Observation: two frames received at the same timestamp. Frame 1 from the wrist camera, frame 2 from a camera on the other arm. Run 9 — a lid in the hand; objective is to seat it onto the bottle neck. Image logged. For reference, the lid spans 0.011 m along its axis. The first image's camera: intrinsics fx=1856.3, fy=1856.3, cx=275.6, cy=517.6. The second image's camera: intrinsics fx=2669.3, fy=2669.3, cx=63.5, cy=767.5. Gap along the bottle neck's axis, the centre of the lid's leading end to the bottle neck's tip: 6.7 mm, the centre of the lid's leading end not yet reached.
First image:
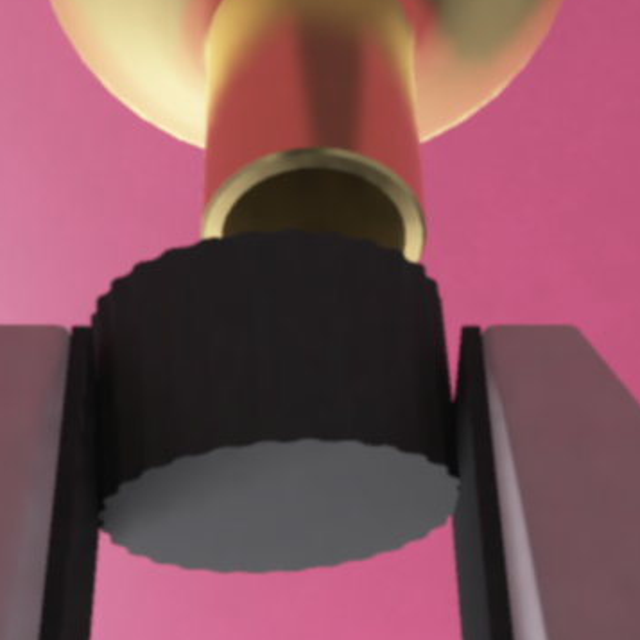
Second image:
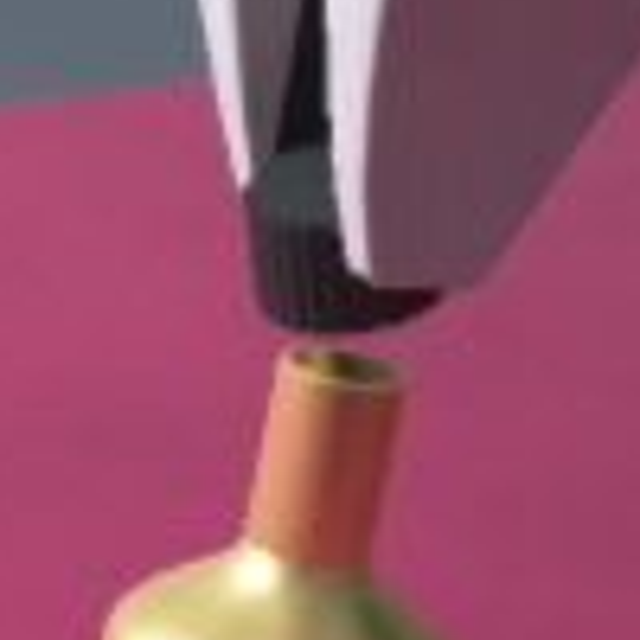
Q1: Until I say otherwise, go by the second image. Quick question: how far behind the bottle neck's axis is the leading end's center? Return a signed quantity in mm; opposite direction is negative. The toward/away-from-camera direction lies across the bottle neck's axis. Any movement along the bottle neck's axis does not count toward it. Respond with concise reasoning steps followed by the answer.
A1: The second image: leading end at [352, 289], bottle neck at [345, 366]
The first image: leading end at [266, 317], bottle neck at [313, 241]
Let g be the gap along the axis, d the offset away from the second image's camera, and s the offset to the right in the second image
s ≈ -0.8 mm
In the second image it looks 7.1 mm out along the axis: 0.96 g + 0.27 d = 7.1
In the first image it looks -2.6 mm across the axis (right is positive): -0.86 d + 0.51 s = -2.6
Solving: g = 6.7 mm, d = 2.5 mm
Answer: 2.5
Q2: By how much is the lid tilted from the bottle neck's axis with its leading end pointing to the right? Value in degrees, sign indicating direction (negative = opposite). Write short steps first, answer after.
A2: Leading end at [352, 289]
10 mm back along its center line: [343, 191]
If it were straight, that would be at [374, 185]
The difference has a component of 29.0 px to the left
At about 10.84 px/mm, that's 29.0 / 10.84 = 2.7 mm
Its back end leans asin(2.7 / 10) = 16° that way, so its leading end points to the right
Answer: 16
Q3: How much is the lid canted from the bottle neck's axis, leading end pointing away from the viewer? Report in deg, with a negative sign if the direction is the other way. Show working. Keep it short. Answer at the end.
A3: If it were straight, the lid would be seen about 76° from end-on
It's seen about 63° from end-on
Its back end leans 76 - 63 = 13° toward the viewer, so its leading end points away from the viewer
Answer: 13
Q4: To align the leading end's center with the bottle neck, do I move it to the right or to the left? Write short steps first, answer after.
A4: Leading end at [352, 289], bottle neck at [345, 366]
Gap along the axis ≈ 6.7 mm
Pushed straight on, it lands at [338, 357]
Its miss has a component of 8.3 px to the left
Scale that way ≈ 10.55 px/mm
Offset = 8.3 / 10.55 = 0.8 mm
Answer: right
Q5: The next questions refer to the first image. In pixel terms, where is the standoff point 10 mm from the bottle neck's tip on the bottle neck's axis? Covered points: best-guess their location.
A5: [316, 368]
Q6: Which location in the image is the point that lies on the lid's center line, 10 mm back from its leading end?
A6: [279, 494]
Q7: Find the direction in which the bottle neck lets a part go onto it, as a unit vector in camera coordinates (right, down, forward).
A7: [0.00, -0.75, 0.66]
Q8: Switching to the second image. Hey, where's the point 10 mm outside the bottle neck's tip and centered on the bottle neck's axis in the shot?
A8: [366, 263]
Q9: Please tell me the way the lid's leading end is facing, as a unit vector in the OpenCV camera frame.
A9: [0.15, 0.80, 0.59]
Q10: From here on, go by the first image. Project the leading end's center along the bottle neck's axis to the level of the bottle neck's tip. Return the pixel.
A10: [266, 234]
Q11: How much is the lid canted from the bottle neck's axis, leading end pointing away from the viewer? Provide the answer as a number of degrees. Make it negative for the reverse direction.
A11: -20
